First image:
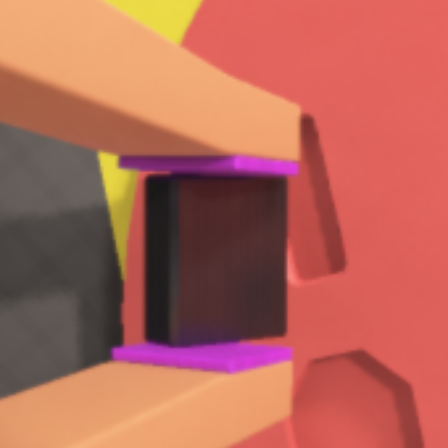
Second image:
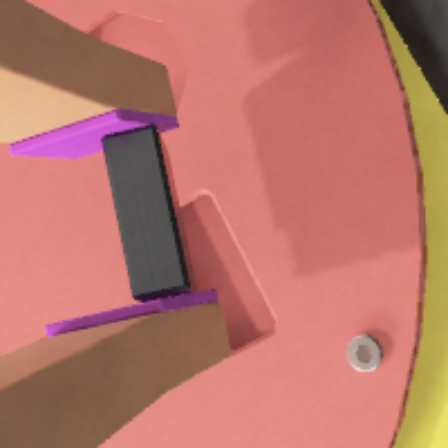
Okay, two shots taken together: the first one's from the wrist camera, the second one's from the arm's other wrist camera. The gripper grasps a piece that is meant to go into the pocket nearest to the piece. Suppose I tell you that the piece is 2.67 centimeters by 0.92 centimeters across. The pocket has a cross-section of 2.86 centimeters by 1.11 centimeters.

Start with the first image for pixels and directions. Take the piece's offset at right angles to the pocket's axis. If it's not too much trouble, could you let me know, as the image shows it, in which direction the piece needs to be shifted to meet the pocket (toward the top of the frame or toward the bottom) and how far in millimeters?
Toward the top of the frame, 9 mm
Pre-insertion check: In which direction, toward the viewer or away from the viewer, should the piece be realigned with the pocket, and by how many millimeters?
Away from the viewer, 3 mm
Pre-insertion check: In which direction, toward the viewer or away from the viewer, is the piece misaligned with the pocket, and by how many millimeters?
Toward the viewer, 3 mm
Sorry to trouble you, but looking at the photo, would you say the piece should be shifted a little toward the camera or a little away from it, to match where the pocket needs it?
away
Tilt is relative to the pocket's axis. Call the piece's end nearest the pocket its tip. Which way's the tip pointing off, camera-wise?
Toward the camera.
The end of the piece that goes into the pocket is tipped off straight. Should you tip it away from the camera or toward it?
away
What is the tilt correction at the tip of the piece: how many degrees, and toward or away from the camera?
18.3° away from the camera
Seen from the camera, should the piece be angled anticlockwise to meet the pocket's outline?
Yes
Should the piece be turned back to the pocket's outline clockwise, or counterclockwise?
counterclockwise
